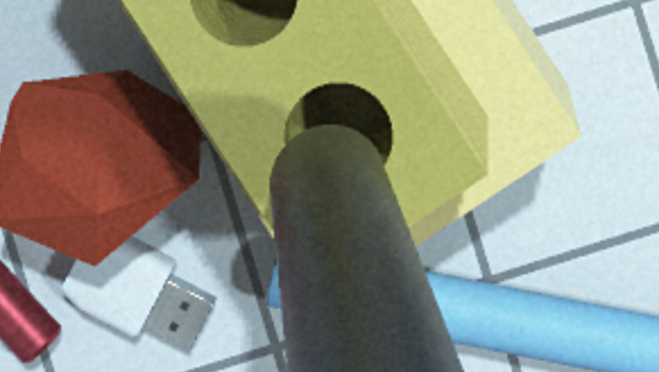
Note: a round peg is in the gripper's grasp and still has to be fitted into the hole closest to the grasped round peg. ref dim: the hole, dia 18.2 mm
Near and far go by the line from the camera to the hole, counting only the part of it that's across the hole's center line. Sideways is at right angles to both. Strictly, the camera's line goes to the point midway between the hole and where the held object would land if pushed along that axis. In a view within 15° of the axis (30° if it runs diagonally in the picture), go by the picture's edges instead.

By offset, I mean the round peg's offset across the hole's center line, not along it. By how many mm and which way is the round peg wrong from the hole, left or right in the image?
1.0 mm right
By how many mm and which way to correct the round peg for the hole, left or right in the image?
1.0 mm left
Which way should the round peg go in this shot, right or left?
It should go left.
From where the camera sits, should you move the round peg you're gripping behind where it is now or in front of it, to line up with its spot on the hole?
In front
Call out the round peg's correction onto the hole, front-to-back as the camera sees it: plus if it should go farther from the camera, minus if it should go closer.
-2.2 mm
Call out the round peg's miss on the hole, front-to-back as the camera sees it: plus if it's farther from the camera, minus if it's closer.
+2.2 mm
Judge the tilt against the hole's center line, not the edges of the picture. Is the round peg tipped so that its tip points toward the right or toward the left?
Its tip points toward the left.
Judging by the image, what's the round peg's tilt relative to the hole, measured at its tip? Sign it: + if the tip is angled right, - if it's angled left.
-10°
